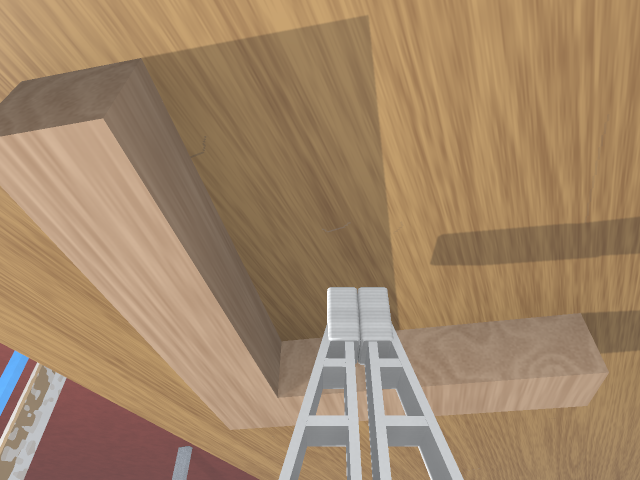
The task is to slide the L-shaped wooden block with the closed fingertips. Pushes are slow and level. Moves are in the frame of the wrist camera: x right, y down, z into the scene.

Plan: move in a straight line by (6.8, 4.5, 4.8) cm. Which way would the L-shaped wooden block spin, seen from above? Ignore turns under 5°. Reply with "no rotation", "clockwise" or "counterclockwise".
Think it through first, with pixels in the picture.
The push goes from (355, 300) to (517, 397).
In the picture, it goes mostly right.
The center of mass is at (312, 339). Projected to the push's height, it's at (312, 350).
The push's line passes above the center of mass.
Pushing right, above the center of mass, turns it clockwise.
Answer: clockwise

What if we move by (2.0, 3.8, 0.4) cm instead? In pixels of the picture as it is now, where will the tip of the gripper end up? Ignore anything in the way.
(421, 429)

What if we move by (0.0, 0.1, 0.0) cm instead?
(355, 304)

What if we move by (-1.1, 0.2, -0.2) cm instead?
(318, 310)

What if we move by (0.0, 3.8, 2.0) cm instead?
(350, 408)
